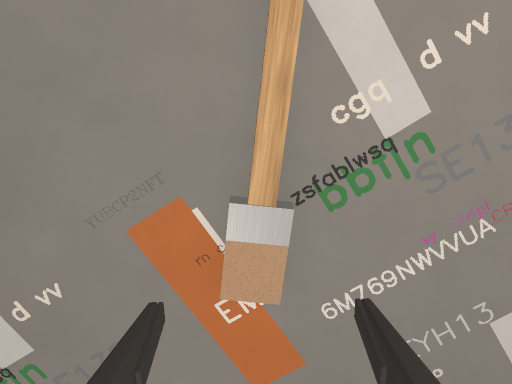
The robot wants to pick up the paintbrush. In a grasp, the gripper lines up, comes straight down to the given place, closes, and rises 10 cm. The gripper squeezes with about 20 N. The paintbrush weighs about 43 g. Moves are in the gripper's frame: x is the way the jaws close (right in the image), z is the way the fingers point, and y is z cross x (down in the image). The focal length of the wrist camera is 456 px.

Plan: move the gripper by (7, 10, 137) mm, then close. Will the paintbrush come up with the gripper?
Yes

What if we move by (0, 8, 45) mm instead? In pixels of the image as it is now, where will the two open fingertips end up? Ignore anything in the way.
(184, 267) and (332, 264)

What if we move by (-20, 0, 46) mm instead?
(139, 251) and (288, 248)

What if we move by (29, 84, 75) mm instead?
(251, 359) and (369, 357)
